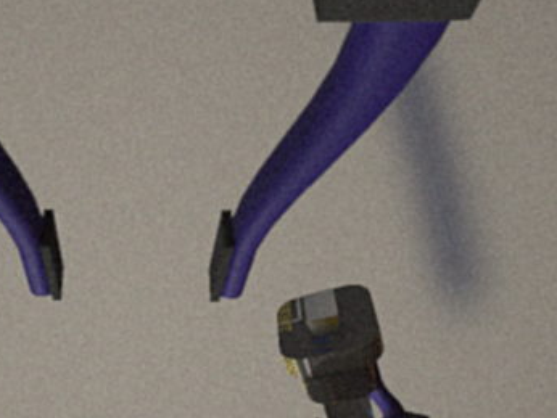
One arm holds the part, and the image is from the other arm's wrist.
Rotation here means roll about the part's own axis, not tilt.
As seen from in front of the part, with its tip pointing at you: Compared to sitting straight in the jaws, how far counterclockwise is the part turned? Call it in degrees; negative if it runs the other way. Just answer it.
30
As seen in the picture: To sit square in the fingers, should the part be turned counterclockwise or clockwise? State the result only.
Clockwise
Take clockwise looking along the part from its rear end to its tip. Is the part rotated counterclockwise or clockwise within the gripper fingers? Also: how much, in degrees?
Clockwise, 30 deg
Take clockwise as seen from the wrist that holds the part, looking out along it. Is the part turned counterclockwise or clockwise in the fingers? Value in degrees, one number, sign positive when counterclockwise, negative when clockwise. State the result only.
-30
